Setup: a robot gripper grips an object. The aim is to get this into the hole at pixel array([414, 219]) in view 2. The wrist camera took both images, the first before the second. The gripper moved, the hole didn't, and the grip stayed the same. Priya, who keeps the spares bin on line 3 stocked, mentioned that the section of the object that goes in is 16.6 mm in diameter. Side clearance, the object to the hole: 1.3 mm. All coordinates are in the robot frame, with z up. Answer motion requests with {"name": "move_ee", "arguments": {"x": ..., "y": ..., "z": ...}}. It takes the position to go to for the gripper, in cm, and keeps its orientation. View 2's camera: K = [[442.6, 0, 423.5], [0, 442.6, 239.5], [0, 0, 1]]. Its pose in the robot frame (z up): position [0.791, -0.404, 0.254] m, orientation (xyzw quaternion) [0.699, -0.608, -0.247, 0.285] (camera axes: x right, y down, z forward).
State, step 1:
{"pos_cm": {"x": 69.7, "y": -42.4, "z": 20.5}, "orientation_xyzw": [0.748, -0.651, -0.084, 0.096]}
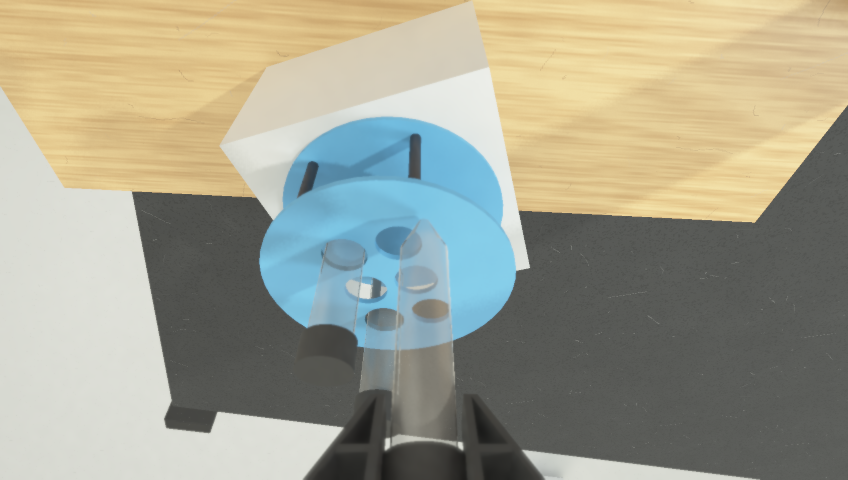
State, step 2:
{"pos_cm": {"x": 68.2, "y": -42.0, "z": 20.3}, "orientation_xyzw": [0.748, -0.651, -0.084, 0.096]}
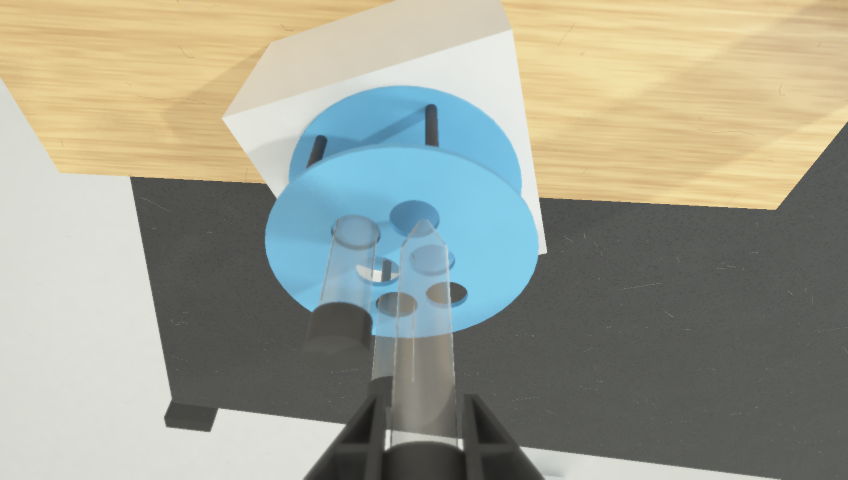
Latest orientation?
[0.748, -0.651, -0.084, 0.096]
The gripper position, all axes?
{"x": 68.2, "y": -42.0, "z": 20.3}
